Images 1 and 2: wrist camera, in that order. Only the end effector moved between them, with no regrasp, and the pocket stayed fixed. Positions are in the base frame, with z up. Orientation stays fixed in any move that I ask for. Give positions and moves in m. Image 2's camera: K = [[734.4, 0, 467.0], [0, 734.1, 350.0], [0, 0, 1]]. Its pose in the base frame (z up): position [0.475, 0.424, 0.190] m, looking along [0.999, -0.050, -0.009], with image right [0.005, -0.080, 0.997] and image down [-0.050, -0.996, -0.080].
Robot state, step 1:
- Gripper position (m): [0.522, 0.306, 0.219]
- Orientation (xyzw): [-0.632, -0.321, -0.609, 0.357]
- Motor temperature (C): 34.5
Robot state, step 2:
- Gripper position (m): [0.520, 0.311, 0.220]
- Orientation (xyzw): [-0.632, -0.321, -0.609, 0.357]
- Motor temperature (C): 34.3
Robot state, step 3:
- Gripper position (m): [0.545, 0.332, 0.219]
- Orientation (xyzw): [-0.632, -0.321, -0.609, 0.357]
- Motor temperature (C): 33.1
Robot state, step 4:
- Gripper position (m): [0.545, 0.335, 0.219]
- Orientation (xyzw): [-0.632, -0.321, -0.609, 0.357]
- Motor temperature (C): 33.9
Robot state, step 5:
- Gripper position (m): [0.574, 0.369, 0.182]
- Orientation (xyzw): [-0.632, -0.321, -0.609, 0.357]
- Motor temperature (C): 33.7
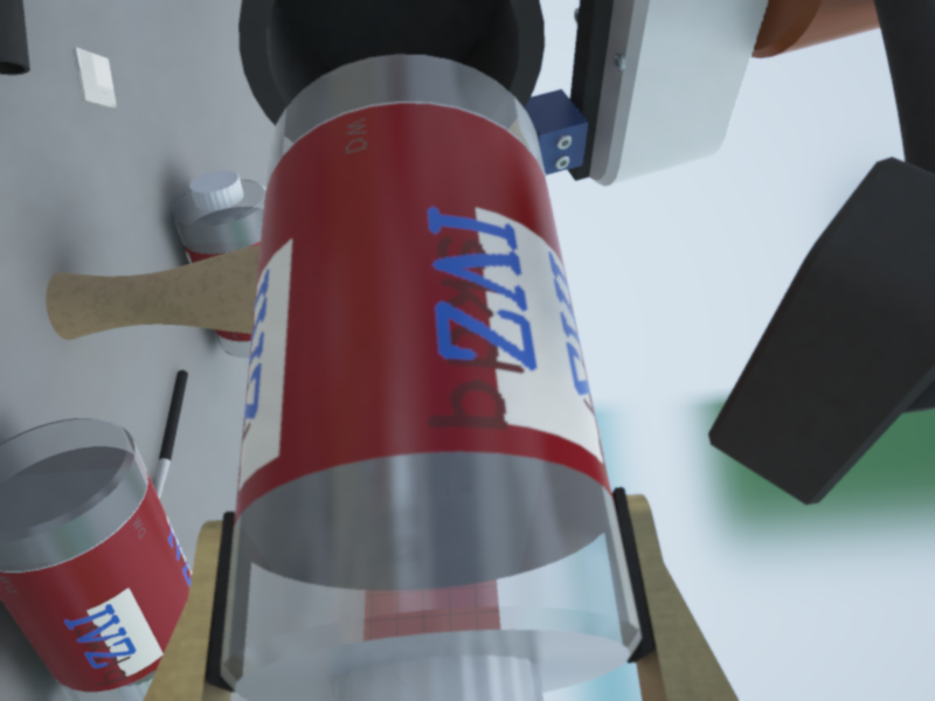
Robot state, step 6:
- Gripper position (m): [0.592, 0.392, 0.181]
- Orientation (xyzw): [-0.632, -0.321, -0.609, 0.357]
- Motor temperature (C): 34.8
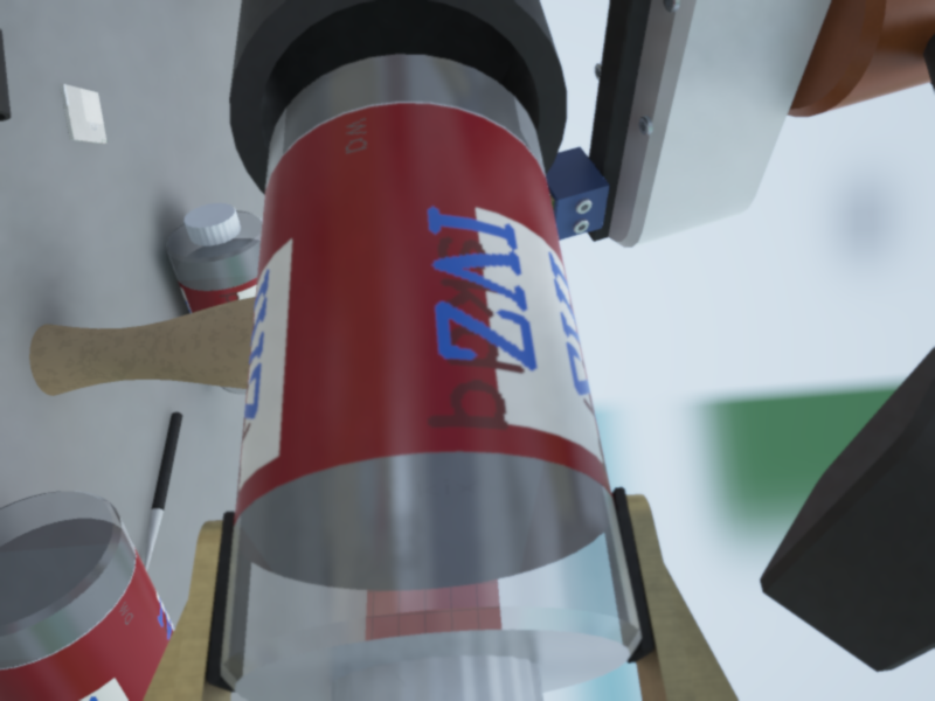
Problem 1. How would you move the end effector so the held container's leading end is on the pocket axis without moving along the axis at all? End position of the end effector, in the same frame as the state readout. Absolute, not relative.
[0.591, 0.393, 0.181]
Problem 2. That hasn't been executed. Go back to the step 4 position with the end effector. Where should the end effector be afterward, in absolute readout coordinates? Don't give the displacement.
[0.545, 0.335, 0.219]
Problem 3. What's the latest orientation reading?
[-0.632, -0.321, -0.609, 0.357]
